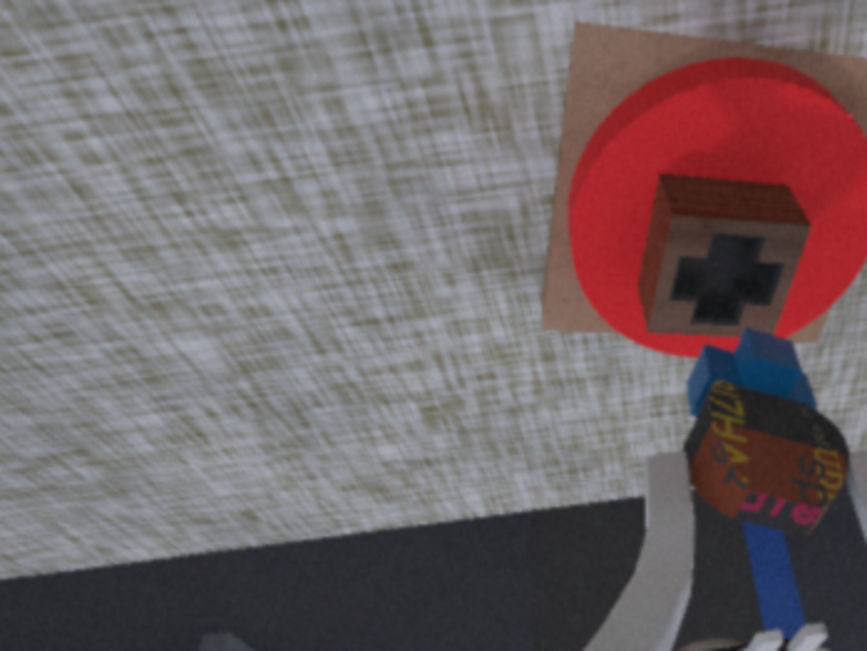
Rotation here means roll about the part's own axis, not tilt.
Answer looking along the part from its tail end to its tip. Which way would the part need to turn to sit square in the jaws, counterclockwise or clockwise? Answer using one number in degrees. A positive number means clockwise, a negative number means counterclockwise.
-18.4
